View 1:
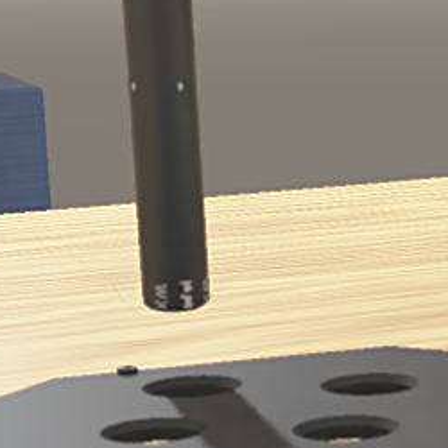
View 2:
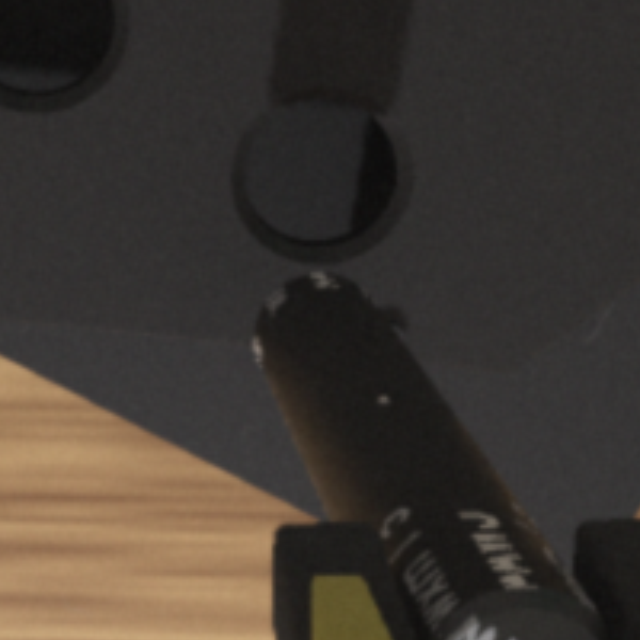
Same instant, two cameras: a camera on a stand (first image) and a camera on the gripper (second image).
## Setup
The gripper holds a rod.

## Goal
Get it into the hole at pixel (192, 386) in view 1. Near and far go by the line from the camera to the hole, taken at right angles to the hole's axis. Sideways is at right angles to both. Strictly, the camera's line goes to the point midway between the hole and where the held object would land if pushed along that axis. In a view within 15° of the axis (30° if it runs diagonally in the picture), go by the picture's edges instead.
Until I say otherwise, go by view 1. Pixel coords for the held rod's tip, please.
(176, 305)
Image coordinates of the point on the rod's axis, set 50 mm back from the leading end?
(162, 75)
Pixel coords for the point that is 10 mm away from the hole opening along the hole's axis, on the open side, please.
(189, 340)
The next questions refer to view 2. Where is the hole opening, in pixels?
(322, 177)
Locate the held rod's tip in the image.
(317, 333)
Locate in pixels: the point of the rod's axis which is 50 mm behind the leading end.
(401, 480)
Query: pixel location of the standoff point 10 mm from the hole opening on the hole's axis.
(333, 200)
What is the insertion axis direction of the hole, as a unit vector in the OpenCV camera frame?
[0.01, -0.30, 0.95]
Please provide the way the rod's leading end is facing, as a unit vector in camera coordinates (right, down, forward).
[-0.02, -0.23, 0.97]
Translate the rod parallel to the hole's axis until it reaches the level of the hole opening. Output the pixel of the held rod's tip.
(302, 292)
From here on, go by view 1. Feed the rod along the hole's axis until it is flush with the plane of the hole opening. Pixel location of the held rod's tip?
(180, 372)
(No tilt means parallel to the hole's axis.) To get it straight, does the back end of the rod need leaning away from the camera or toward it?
Away from the camera
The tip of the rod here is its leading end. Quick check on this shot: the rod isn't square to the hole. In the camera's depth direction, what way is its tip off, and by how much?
Away from the camera, 4°
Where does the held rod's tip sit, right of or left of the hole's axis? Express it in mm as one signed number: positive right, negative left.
-2.3
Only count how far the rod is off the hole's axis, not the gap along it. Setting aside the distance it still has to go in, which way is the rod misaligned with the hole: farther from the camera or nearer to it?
Farther
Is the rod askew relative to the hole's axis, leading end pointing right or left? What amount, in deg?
0°
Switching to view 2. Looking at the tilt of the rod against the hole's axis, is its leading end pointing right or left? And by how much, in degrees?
left, 3°
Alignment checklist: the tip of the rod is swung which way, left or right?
left
